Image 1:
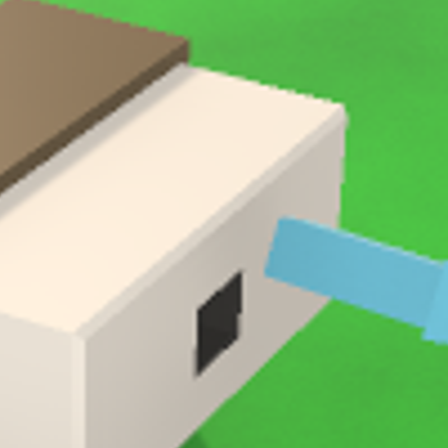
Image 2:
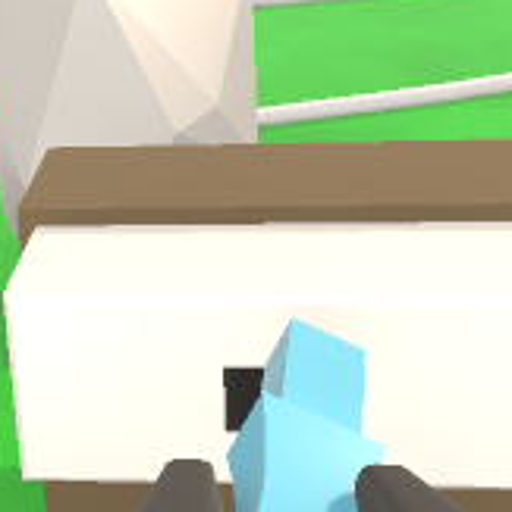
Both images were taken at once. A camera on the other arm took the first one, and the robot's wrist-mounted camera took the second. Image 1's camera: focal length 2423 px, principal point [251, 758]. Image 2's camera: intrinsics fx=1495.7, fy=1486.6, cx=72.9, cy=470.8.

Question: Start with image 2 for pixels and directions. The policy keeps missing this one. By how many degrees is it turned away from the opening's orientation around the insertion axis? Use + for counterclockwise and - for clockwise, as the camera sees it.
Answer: -26.4°
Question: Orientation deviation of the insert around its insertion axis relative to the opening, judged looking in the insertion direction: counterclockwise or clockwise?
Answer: clockwise
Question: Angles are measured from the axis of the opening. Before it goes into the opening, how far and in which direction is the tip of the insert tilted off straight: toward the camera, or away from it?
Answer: 1.8° toward the camera
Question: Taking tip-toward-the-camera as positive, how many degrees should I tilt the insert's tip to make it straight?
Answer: -1.8 degrees
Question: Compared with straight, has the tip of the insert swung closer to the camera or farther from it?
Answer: closer
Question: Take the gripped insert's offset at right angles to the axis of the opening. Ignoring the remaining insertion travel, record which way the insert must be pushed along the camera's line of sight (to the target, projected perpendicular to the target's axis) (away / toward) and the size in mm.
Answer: Away, 8.1 mm
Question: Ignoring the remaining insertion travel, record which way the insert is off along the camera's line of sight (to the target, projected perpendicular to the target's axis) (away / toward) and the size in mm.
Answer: Toward, 8.1 mm
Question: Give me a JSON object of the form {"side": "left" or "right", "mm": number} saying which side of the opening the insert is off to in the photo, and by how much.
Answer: {"side": "right", "mm": 4.3}
